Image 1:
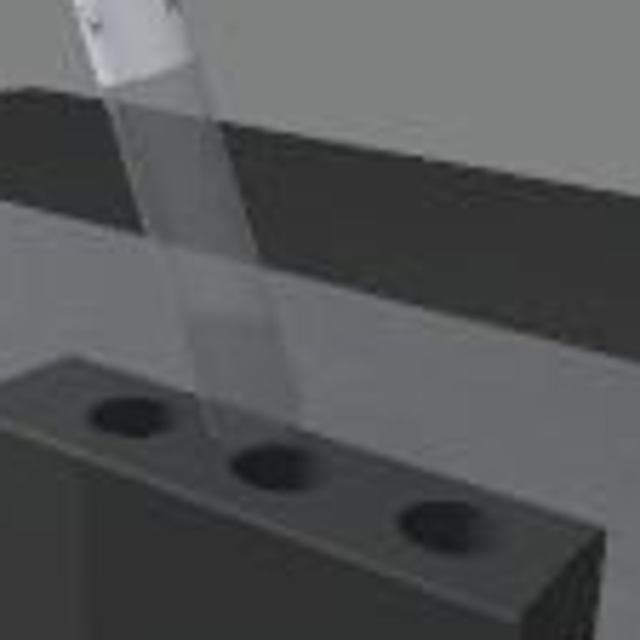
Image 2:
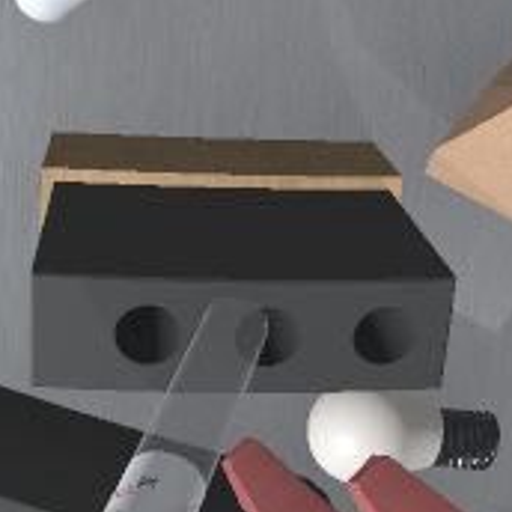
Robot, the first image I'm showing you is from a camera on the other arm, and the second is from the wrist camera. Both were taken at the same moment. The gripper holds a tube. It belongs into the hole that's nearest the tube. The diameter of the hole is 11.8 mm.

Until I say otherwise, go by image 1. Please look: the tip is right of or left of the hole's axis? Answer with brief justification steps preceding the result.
Tip at (259, 426), hole at (282, 467)
Gap along the axis ≈ 1.9 mm
Pushed straight in, it lands at (258, 441)
Its miss has a component of 25.1 px left
Scale that way ≈ 8.74 px/mm
Offset = 25.1 / 8.74 = 2.9 mm
=> Left

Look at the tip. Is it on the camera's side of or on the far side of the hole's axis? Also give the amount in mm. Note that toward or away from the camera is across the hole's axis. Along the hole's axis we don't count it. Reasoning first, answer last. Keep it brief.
Image 1: tip at (259, 426), hole at (282, 467)
Image 2: tip at (237, 321), hole at (268, 337)
Let g be the gap along the axis, d the offset away from image 1's camera, and s the offset to the right in image 1
s ≈ -2.9 mm
In image 1 it looks 4.4 mm out along the axis: 0.91 g + 0.42 d = 4.4
In image 2 it looks -4.1 mm out along the axis: 0.46 g - 0.86 d - 0.22 s = -4.1
Solving: g = 1.8 mm, d = 6.5 mm
=> Far side, 6.5 mm

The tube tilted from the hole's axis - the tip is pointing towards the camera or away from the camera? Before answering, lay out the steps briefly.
If it were straight, the tube would be seen about 67° from end-on
It's seen about 70° from end-on
Its tail end leans 70 - 67 = 3° away from the camera, so its tip points towards the camera
=> Towards

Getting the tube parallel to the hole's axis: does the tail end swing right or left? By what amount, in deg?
Right, 20°
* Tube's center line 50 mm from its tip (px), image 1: (130, 10)
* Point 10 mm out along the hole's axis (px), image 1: (287, 382)
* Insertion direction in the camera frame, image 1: [-0.05, 0.98, 0.20]
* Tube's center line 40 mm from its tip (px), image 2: (172, 468)
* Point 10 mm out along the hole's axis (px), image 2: (275, 363)
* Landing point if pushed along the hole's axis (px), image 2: (236, 317)

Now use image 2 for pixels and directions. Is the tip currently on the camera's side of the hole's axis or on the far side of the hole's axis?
Camera's side

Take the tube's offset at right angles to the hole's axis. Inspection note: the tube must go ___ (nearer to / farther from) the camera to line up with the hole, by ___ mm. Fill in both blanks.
Farther from, 5.5 mm
